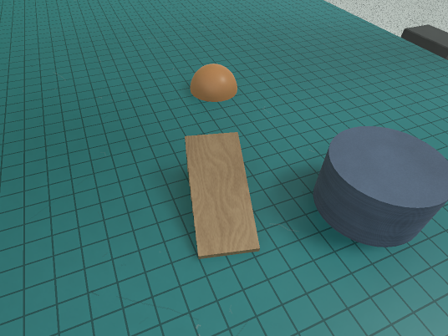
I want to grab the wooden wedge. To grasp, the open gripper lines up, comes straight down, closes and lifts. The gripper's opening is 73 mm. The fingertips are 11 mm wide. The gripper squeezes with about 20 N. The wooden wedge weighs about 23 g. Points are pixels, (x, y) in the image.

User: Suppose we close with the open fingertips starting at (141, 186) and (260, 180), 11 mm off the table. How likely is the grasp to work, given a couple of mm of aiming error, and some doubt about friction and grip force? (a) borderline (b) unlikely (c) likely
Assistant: c
